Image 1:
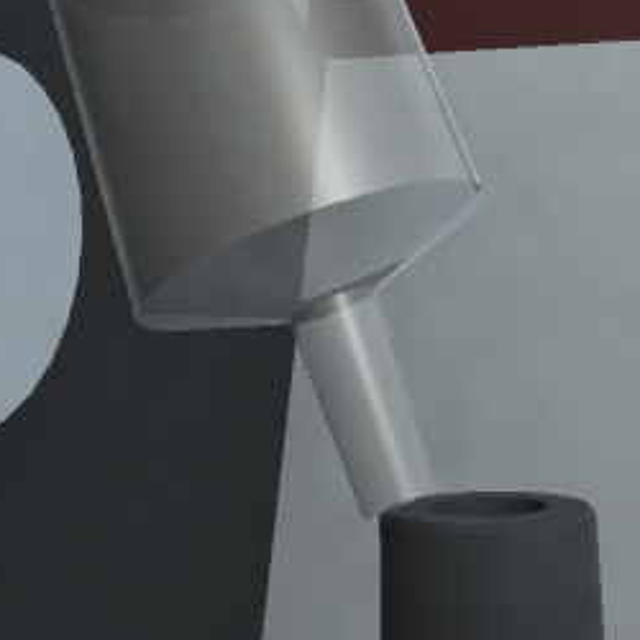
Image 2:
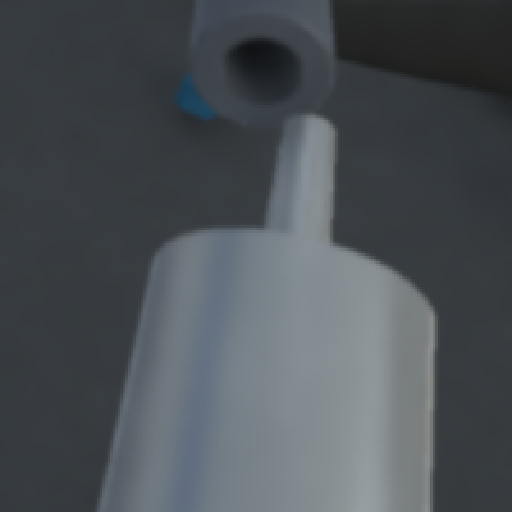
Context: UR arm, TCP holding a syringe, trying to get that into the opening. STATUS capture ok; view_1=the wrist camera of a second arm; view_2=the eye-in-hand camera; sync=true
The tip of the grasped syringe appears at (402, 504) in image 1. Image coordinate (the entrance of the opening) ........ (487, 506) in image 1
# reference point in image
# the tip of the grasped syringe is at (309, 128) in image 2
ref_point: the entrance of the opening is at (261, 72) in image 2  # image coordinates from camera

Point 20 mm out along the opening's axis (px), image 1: (476, 180)
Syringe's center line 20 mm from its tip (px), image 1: (292, 186)
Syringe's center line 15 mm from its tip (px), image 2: (289, 297)
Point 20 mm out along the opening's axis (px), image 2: (259, 248)
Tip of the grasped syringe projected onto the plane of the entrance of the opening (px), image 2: (309, 121)
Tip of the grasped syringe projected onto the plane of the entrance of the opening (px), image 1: (402, 521)

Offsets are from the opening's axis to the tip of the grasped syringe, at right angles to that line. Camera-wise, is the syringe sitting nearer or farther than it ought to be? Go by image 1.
nearer

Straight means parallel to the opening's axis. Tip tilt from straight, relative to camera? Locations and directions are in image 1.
7° toward the camera.

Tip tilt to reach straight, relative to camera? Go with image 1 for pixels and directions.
7° away from the camera.

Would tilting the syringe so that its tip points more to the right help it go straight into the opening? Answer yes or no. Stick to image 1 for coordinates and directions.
no

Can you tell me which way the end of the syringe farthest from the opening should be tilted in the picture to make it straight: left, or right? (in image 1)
Right

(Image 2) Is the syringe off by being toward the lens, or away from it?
Away from the lens, 5.4 mm.

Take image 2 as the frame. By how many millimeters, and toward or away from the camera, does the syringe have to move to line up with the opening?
5.4 mm toward the camera.

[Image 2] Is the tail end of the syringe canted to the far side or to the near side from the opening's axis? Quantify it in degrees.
Far side, 20 deg
